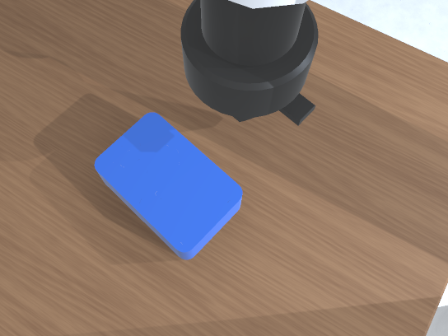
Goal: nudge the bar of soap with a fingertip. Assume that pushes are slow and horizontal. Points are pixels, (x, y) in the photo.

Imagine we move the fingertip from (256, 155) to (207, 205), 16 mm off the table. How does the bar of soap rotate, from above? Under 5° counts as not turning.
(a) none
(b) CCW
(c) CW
c
